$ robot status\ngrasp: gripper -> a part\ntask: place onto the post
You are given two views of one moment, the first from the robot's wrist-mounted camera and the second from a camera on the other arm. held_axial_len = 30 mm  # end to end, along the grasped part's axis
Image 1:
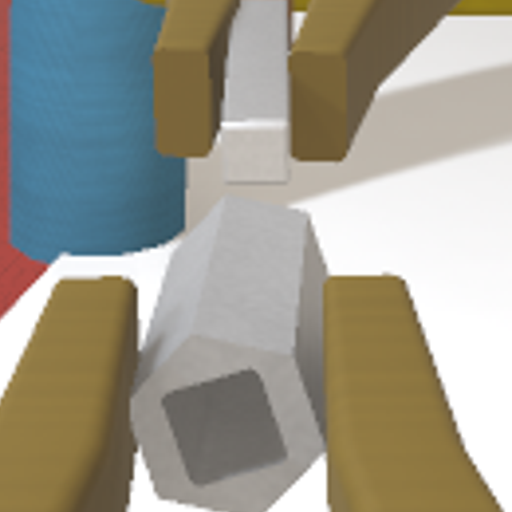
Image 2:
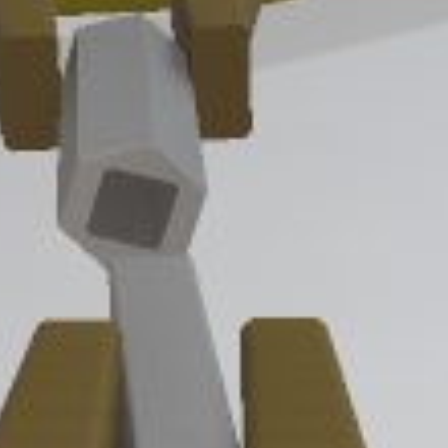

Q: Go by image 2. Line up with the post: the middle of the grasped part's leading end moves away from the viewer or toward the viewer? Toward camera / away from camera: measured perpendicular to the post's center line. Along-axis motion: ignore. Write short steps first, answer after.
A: Image 2: leading end at (132, 209), post at (151, 293)
Image 1: leading end at (252, 268), post at (255, 155)
Let g be the gap along the axis, d the offset away from image 2's camera, and s the offset to the right in image 2
s ≈ -0.2 mm
In image 2 it looks 7.3 mm out along the axis: 0.43 g - 0.9 d = 7.3
In image 1 it looks 9.2 mm out along the axis: 0.37 g + 0.92 d - 0.07 s = 9.2
Solving: g = 20.6 mm, d = 1.7 mm
Answer: Toward

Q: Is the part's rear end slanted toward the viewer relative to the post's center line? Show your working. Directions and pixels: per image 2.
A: Leading end at (132, 209)
20 mm back along its center line: (126, 111)
If it were straight, that would be at (117, 131)
The difference has a component of 18.0 px toward the viewer
At about 9.72 px/mm, that's 18.0 / 9.72 = 1.9 mm
Its rear end leans asin(1.9 / 20) = 5° that way, so its leading end points away from the viewer
Answer: Yes

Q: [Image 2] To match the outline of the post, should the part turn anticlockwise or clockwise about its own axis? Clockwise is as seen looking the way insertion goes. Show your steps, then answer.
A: Across its leading end, its midline runs from (67, 193) to (196, 224)
Matched to the post, that would run from (64, 212) to (199, 206)
So it's rolled about 18° anticlockwise
Answer: Clockwise

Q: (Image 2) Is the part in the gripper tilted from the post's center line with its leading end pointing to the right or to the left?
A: Left

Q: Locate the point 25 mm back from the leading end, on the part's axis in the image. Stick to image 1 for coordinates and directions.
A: (230, 397)

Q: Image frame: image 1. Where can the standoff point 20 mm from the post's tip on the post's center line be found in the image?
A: (252, 247)

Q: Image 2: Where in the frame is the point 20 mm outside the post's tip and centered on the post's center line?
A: (132, 194)

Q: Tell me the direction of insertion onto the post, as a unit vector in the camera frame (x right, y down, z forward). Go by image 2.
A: [0.07, 0.27, -0.96]

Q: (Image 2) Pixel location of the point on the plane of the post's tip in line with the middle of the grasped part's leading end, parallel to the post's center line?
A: (151, 312)

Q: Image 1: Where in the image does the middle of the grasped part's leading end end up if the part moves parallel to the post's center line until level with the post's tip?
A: (256, 171)

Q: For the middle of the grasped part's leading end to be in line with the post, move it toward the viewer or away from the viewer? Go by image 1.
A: Toward

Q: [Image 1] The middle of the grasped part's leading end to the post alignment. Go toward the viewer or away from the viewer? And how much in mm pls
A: Toward, 1.6 mm
